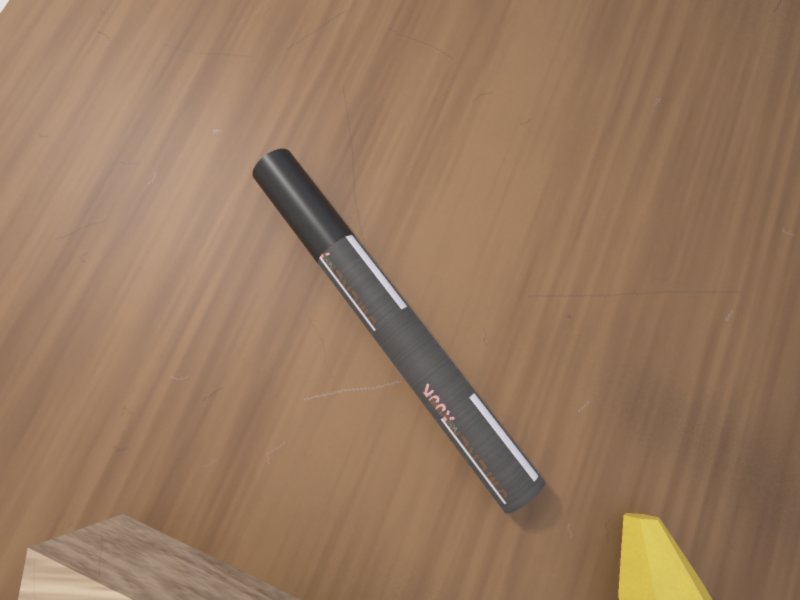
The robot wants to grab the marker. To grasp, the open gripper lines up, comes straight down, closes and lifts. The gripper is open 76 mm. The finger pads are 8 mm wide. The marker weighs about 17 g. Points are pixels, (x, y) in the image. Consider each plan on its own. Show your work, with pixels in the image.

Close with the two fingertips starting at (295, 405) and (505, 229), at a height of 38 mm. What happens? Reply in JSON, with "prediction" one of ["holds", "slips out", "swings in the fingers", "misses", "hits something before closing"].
Way in: clear.
Between the pads: nothing. They close 22 mm short of it.
Answer: {"prediction": "misses"}

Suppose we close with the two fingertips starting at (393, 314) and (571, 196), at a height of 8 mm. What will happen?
Way in: a finger hits the marker at (381, 304).
Answer: A finger hits the marker on the way in.

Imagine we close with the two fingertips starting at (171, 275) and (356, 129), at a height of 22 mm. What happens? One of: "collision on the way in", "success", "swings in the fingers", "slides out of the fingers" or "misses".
Way in: clear.
Between the pads: nothing. They close 6 mm short of it.
Answer: misses

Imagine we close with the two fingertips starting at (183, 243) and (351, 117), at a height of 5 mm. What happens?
Way in: clear.
The fingers overlap it by 11 mm from their tips.
Width at the pads: 16 mm
Once gripped, the pads press on it head-on.
Weight: about 17 g
Center of mass: (388, 318), 68 mm horizontally from the middle of where it's gripped
The pads can hold that.
Answer: It's held firmly, and lifts cleanly.

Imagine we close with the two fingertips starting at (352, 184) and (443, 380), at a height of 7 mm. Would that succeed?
Way in: a finger hits the marker at (440, 381).
Answer: No
